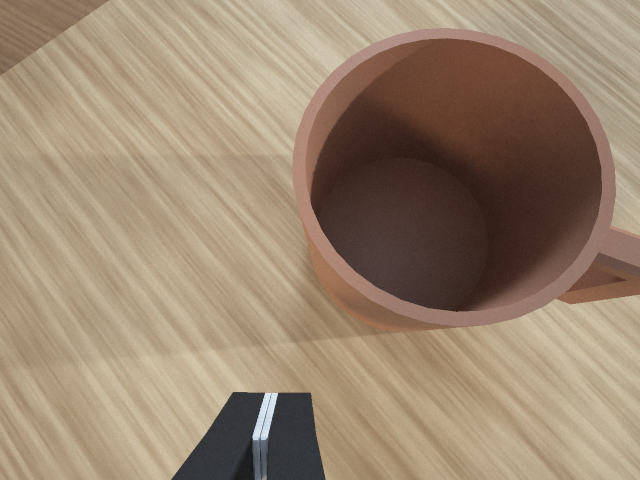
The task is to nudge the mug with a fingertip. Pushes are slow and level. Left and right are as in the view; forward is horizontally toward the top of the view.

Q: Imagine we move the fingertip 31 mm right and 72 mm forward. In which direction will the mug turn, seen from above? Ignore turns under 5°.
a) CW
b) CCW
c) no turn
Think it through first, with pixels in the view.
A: The push goes from [272, 412] to [378, 163].
In the view, it goes mostly up.
The center of mass is at [429, 222]. Projected to the push's height, it's at [454, 191].
The push's line passes left of the center of mass.
Pushing up, left of the center of mass, turns it clockwise.
Answer: a
